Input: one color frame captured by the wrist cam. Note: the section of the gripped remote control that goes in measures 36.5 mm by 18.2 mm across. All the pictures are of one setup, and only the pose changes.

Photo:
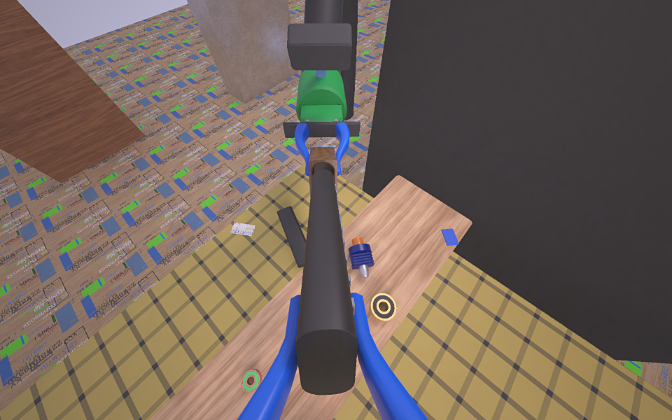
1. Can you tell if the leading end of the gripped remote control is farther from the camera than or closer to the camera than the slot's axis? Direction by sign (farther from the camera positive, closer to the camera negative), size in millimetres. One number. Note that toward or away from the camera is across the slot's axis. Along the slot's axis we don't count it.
0.0

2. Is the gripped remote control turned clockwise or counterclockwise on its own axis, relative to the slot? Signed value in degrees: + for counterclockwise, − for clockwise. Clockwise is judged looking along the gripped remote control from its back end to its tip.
0

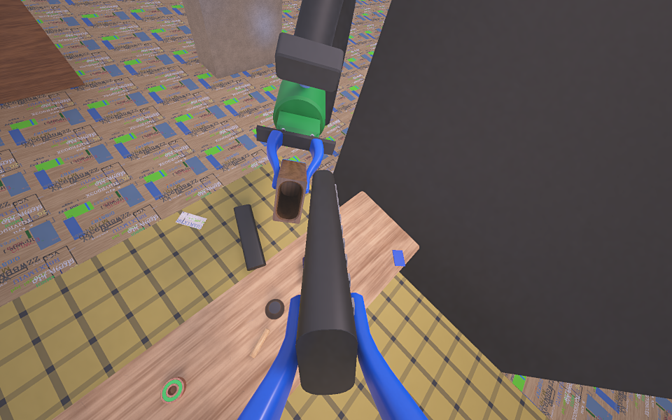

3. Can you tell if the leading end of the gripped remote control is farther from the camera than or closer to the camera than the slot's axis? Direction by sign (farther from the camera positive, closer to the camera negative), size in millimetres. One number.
-13.4

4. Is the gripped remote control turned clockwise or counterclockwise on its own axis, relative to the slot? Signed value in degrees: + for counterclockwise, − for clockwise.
13

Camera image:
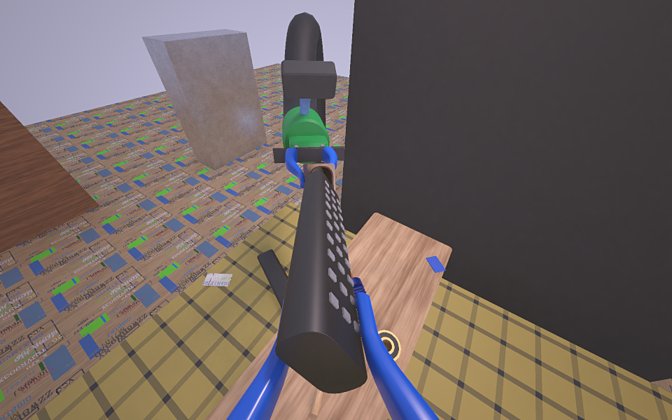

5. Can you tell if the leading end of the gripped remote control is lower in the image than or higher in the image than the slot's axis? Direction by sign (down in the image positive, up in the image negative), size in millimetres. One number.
0.1

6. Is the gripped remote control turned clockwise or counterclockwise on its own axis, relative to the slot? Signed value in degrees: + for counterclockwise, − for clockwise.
29

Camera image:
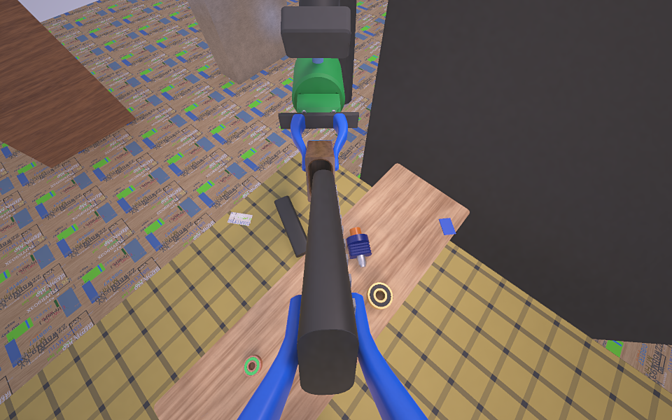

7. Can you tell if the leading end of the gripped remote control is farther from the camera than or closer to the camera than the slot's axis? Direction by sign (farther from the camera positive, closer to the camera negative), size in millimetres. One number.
3.6

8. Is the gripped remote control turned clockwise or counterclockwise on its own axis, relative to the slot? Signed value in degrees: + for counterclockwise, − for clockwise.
-2

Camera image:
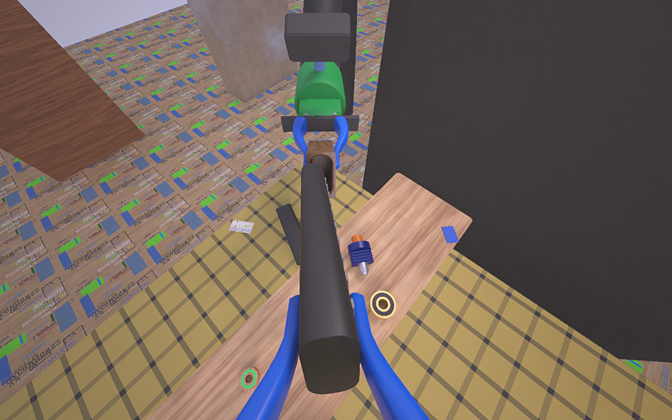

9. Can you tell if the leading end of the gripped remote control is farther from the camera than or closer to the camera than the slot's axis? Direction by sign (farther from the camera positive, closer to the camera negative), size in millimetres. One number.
1.2

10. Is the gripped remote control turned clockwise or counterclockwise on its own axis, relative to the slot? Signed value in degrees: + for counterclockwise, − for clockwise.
3

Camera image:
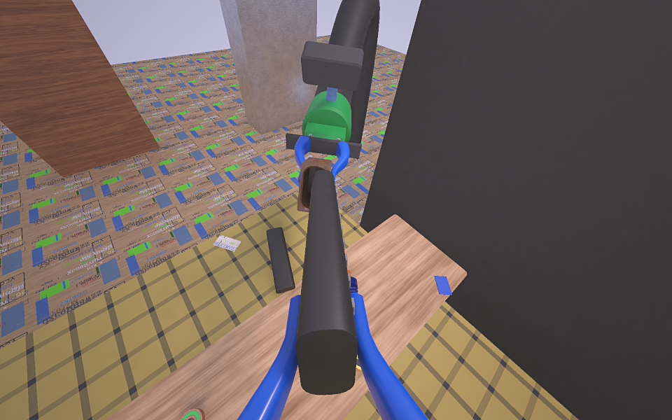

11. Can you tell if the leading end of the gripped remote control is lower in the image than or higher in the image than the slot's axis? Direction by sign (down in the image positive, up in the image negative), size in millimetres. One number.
0.0

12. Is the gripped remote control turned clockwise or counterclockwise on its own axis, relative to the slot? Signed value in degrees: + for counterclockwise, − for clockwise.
9
